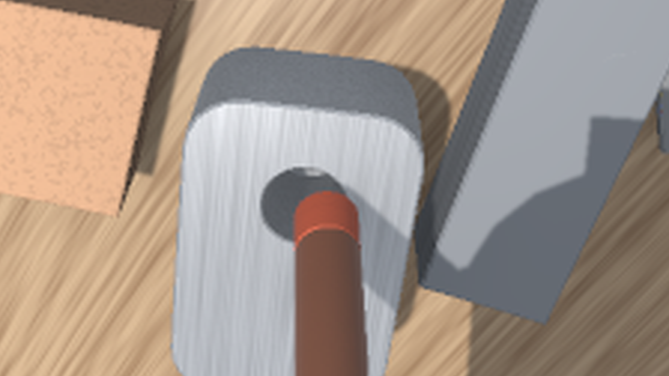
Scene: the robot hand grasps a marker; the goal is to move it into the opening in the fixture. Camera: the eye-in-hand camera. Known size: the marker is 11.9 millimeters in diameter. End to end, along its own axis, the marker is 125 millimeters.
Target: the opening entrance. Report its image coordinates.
[304, 206]

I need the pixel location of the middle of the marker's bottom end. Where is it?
[326, 214]

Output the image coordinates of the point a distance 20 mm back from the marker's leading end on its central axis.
[328, 280]

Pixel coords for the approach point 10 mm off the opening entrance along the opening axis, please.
[302, 230]

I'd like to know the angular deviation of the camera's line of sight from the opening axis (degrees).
25

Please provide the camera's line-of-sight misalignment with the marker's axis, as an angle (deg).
36

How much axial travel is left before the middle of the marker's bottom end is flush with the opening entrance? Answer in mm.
2.9 mm

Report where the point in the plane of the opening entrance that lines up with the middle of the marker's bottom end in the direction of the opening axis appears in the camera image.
[326, 207]

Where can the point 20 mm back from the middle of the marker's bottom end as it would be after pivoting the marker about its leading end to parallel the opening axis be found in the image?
[324, 263]

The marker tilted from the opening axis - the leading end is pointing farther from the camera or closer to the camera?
closer

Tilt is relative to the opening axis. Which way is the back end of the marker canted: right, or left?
It's canted right.

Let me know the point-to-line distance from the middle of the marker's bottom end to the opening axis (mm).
4.3
